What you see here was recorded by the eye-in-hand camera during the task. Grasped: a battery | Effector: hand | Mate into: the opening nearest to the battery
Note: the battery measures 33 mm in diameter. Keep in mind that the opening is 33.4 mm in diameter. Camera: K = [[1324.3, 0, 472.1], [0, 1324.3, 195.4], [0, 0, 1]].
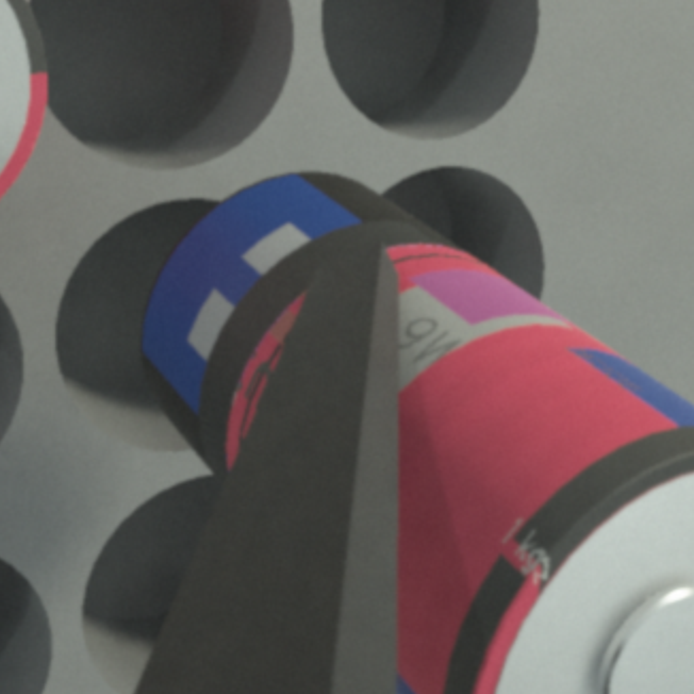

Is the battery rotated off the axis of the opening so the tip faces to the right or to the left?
Left
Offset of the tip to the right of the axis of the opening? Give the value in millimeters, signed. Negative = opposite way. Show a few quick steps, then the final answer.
Tip at (285, 313), opening at (188, 326)
Gap along the axis ≈ 29.7 mm
Pushed straight in, it lands at (201, 259)
Its miss has a component of 15.3 px to the right
Scale that way ≈ 7.66 px/mm
Offset = 15.3 / 7.66 = 2.0 mm
So: 2.0
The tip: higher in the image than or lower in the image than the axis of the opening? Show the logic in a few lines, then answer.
Tip at (285, 313), opening at (188, 326)
Gap along the axis ≈ 29.7 mm
Pushed straight in, it lands at (201, 259)
Its miss has a component of 64.9 px toward the top of the picture
Scale that way ≈ 7.58 px/mm
Offset = 64.9 / 7.58 = 8.6 mm
So: Higher
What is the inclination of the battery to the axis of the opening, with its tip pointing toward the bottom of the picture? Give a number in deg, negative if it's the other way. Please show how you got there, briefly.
Tip at (285, 313)
50 mm back along its center line: (565, 566)
If it were straight, that would be at (522, 465)
The difference has a component of 119.8 px toward the bottom of the picture
At about 12.05 px/mm, that's 119.8 / 12.05 = 9.9 mm
Its tail end leans asin(9.9 / 50) = 11° that way, so its tip points toward the top of the picture
So: -11
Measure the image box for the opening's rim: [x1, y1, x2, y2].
[55, 198, 309, 451]
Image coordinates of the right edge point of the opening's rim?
(309, 309)
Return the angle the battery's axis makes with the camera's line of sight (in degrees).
37 degrees
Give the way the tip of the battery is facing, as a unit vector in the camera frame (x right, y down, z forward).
[-0.56, -0.34, 0.76]
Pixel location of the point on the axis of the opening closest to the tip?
(269, 391)
